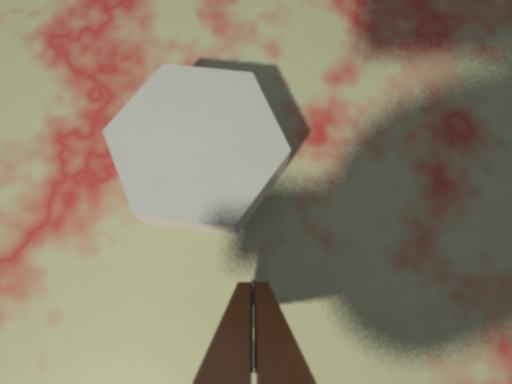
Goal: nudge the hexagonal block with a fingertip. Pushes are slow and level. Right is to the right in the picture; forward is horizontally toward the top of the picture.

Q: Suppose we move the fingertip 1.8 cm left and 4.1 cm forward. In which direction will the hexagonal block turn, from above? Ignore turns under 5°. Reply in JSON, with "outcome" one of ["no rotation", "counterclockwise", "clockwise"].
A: {"outcome": "no rotation"}
